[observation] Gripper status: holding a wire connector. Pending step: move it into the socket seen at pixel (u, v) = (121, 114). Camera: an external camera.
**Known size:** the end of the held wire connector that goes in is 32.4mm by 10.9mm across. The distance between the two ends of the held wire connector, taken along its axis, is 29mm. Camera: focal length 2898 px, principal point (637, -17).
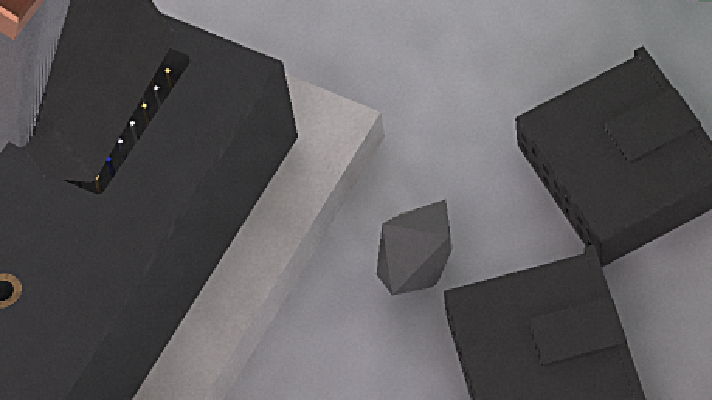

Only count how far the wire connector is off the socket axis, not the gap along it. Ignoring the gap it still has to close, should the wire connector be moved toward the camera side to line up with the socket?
No
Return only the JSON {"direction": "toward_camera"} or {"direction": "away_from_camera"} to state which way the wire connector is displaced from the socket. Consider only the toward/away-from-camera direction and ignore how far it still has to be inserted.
{"direction": "toward_camera"}
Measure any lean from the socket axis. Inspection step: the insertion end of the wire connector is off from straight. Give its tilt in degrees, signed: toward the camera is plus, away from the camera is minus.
15.2°
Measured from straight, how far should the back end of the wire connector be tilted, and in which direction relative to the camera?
15.2°, toward the camera
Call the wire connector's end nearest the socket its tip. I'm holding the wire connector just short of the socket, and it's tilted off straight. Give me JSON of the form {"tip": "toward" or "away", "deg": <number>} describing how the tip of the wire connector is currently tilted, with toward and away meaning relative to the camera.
{"tip": "toward", "deg": 15.2}
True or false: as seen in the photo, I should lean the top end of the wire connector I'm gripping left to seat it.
False
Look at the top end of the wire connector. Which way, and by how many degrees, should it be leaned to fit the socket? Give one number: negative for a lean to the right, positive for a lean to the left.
-14.6°
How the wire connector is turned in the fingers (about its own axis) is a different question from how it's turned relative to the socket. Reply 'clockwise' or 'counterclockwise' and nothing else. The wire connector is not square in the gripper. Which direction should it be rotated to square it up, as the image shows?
clockwise
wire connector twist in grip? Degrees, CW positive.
-7.4°
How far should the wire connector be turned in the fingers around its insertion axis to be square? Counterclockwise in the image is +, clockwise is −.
-7.4°
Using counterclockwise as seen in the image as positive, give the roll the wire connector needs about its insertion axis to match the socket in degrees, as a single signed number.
-6.0
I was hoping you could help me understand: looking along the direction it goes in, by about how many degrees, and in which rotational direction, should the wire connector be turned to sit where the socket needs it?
6.0° clockwise
